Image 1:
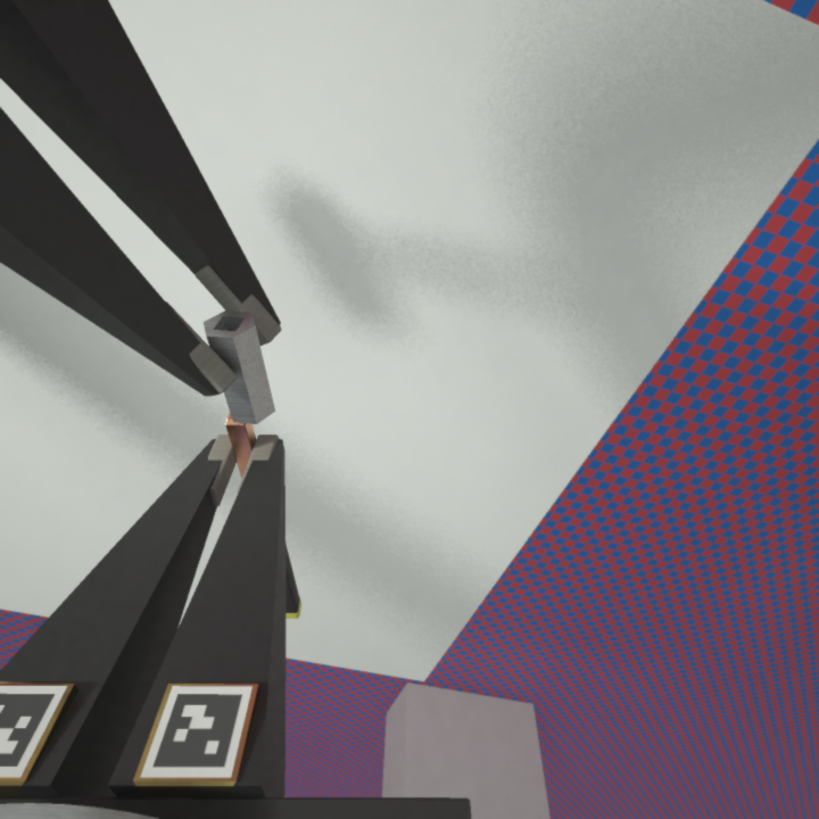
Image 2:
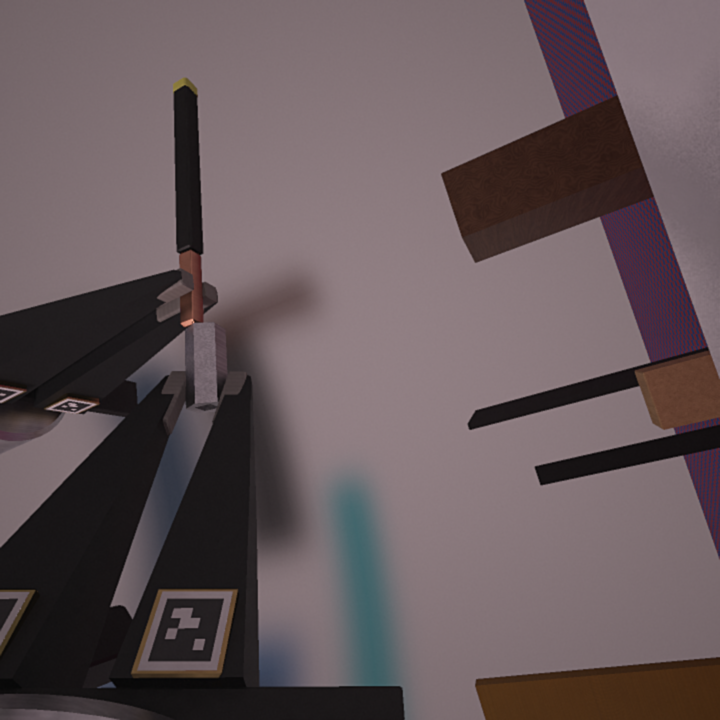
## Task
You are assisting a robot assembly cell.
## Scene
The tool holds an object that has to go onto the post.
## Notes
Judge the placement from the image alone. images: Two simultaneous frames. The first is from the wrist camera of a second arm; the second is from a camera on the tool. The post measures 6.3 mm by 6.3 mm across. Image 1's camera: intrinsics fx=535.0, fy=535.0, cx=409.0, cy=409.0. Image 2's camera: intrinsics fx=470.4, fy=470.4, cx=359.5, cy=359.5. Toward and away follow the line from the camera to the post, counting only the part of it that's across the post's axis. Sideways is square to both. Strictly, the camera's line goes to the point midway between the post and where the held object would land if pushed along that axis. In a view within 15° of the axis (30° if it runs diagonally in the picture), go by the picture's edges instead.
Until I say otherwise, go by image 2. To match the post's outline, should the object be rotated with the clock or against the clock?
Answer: against
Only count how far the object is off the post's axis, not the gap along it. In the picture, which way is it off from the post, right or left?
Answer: right
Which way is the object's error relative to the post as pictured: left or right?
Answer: Right
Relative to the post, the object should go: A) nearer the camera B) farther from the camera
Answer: A
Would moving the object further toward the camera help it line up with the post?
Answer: Yes
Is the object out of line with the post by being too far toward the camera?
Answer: No
